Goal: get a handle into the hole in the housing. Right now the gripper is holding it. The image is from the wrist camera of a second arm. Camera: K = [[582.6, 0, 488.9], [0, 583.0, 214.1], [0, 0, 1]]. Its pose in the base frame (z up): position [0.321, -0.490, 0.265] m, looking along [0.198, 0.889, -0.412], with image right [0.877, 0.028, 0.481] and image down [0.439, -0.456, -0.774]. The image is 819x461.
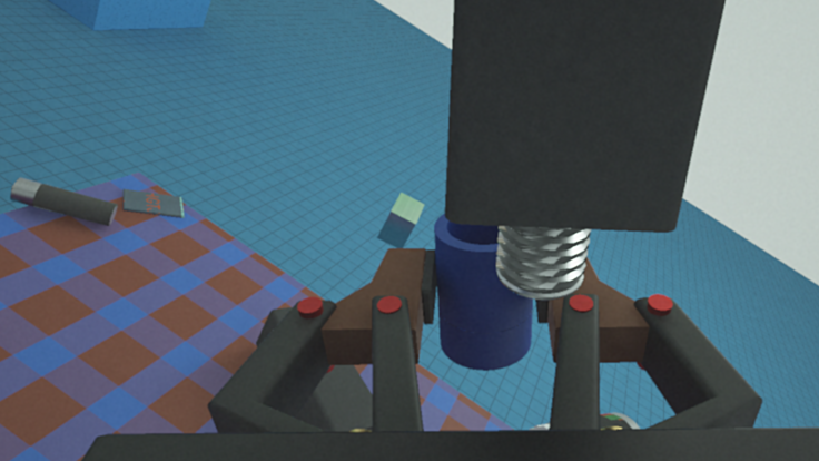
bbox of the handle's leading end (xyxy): [499, 251, 579, 299]
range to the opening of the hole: 12.8 cm

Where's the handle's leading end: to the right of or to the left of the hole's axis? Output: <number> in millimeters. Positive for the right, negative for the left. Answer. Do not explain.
10.8

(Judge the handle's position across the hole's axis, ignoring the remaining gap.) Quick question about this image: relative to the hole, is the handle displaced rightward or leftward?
It's displaced rightward.

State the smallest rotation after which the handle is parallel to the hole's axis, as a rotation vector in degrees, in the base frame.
[-2, -3, -1]

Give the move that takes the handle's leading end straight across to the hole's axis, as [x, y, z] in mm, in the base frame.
[-9.2, 24.7, -5.1]

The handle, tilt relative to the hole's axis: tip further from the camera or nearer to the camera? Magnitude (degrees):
further, 2.7°

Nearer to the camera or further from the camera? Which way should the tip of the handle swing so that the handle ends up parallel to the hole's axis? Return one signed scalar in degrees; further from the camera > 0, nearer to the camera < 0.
-2.7
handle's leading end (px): [539, 274]

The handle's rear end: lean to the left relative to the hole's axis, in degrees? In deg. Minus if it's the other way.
-3.4

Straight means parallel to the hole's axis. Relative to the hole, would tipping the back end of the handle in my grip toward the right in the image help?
No
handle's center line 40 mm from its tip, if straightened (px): [549, 45]
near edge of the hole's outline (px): [483, 244]

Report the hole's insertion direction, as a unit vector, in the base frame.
[0.48, 0.00, -0.88]
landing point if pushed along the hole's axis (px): [538, 290]

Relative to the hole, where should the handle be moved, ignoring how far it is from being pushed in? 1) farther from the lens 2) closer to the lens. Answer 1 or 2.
1

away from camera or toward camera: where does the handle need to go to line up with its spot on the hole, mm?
away from camera, 24.6 mm
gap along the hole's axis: 3.5 mm

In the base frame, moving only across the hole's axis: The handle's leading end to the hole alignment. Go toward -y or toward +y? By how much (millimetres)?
+y, 24.7 mm
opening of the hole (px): [484, 225]
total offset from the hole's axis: 26.9 mm
